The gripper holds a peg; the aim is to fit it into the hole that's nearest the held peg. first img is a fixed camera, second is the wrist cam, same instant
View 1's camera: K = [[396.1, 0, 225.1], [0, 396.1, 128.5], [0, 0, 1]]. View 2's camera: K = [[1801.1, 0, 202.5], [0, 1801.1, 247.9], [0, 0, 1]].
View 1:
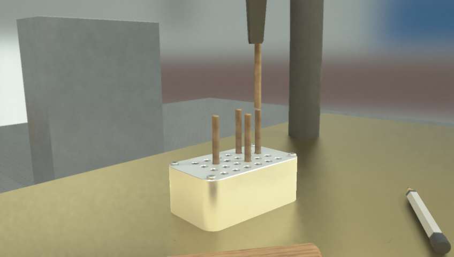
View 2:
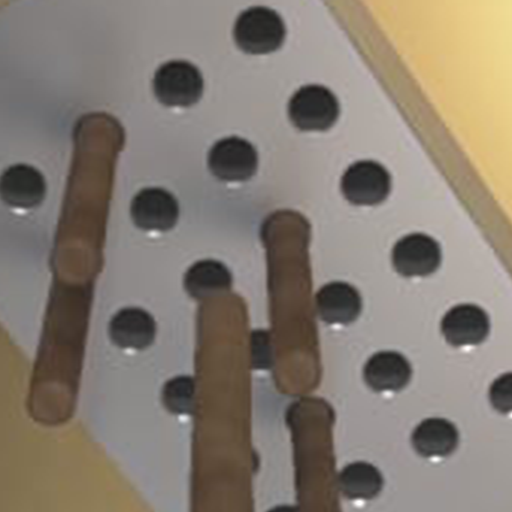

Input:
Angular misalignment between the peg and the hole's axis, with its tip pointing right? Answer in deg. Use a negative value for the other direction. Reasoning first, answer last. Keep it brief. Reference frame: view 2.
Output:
Tip at (222, 310)
30 mm back along its center line: (221, 471)
If it were straight, that would be at (222, 470)
The difference has a component of 0.7 px left
At about 12.44 px/mm, that's 0.7 / 12.44 = 0.1 mm
Its back end leans asin(0.1 / 30) = 0° that way
Final answer: 0

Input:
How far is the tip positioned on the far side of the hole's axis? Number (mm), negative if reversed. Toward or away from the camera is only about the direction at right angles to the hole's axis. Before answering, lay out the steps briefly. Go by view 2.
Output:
View 2: tip at (222, 310), hole at (232, 160)
View 1: tip at (257, 108), hole at (257, 158)
Let g be the gap along the axis, d the offset away from view 2's camera, and s the offset to the right in view 2
s ≈ -1.1 mm
In view 2 it looks 14.2 mm out along the axis: 0.35 g + 0.94 d + 0.01 s = 14.2
In view 1 it looks 38.3 mm out along the axis: 0.96 g - 0.05 d - 0.26 s = 38.3
Solving: g = 39.6 mm, d = 0.4 mm
Final answer: 0.4

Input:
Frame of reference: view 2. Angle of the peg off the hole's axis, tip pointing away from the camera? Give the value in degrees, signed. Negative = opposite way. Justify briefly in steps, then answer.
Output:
Tip at (222, 310)
30 mm back along its center line: (221, 471)
If it were straight, that would be at (222, 470)
The difference has a component of 1.4 px farther from the camera
At about 10.8 px/mm, that's 1.4 / 10.8 = 0.1 mm
Its back end leans asin(0.1 / 30) = 0° that way
Final answer: 0
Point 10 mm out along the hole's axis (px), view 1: (258, 145)
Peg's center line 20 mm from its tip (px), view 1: (257, 81)
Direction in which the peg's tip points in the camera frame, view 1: [0.01, 0.98, 0.20]
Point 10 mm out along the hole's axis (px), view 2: (233, 192)
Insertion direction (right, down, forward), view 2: [0.01, -0.40, 0.92]
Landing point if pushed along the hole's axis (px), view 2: (222, 163)
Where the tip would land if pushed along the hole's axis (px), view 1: (257, 157)

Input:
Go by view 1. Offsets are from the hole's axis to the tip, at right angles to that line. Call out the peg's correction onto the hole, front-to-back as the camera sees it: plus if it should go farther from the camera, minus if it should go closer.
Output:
-1.1 mm

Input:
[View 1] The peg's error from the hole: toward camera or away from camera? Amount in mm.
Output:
Away from camera, 1.1 mm.
